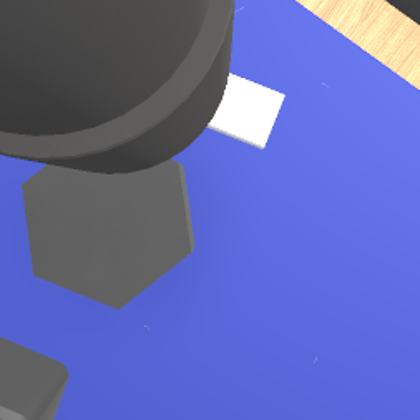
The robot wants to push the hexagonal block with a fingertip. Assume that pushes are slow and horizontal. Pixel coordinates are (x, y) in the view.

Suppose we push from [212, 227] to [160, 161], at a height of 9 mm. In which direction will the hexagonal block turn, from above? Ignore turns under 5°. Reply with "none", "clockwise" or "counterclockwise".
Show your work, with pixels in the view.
In the view, it goes mostly up.
The center of mass is at [114, 217].
The push's line passes right of the center of mass.
Pushing up, right of the center of mass, turns it counterclockwise.
Answer: counterclockwise
